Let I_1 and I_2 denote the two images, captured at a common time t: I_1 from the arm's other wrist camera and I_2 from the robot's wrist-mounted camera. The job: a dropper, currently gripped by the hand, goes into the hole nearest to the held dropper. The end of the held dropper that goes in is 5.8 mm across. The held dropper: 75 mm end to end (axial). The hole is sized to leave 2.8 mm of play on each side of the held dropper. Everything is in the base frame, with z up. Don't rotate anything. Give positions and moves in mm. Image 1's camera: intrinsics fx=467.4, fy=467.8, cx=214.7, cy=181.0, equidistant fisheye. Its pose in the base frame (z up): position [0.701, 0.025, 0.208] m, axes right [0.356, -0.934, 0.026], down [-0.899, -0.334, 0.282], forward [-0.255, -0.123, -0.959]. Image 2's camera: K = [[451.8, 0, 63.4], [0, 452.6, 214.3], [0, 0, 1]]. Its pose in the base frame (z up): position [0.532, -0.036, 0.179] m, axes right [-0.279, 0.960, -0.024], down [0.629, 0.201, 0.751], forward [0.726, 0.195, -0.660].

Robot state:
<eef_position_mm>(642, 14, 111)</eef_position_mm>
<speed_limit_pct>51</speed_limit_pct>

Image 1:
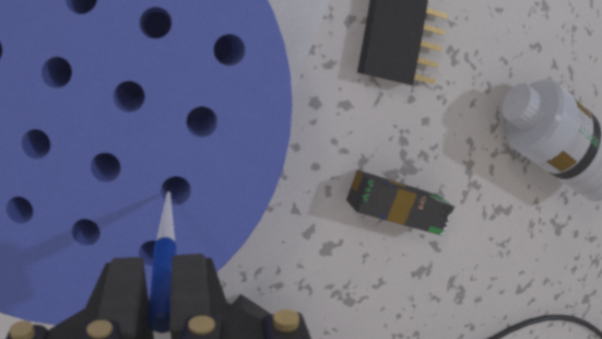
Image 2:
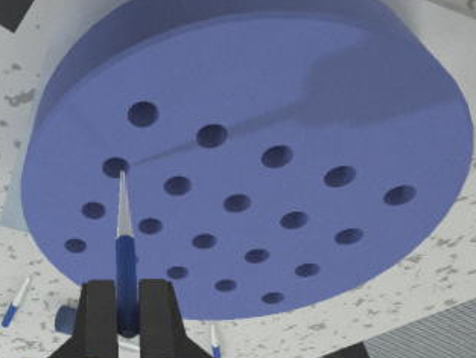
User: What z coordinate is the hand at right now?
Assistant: 111 mm
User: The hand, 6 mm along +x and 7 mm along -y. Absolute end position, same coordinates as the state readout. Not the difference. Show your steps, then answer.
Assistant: Now at (642, 14, 111)
Move by (6, -7, 0)
x: 642 + 6 = 648
y: 14 - 7 = 7
z: 111 + 0 = 111
So: (648, 7, 111)
